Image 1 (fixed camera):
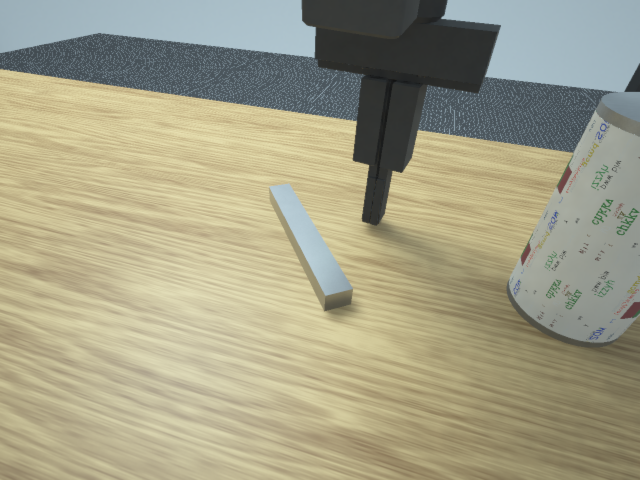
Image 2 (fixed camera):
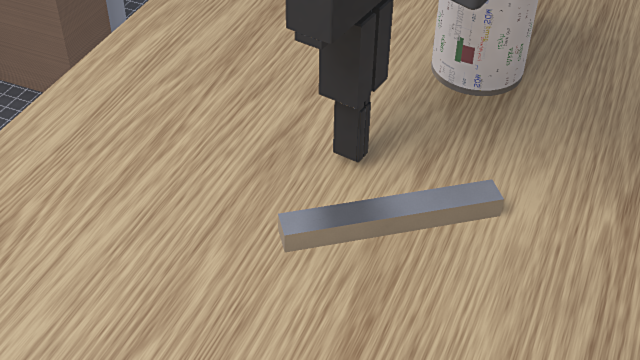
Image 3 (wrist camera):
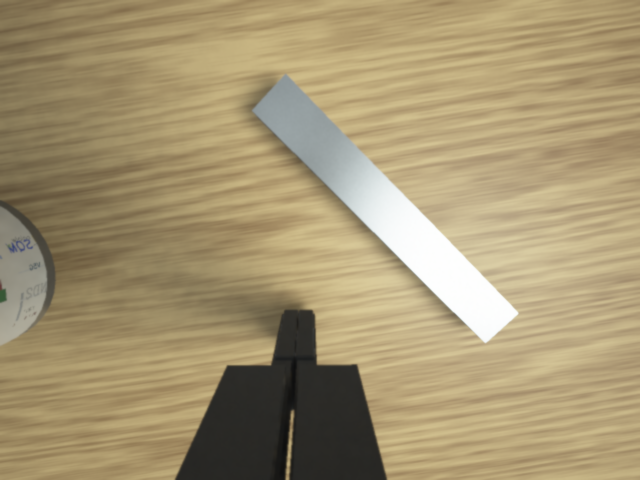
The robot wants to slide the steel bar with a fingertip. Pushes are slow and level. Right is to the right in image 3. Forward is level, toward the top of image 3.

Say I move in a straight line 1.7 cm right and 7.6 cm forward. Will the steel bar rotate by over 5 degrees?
Yes.

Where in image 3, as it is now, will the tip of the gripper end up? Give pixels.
(338, 148)

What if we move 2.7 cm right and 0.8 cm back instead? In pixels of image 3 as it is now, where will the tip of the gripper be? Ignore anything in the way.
(360, 346)

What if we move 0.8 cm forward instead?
(298, 313)

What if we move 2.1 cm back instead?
(299, 375)
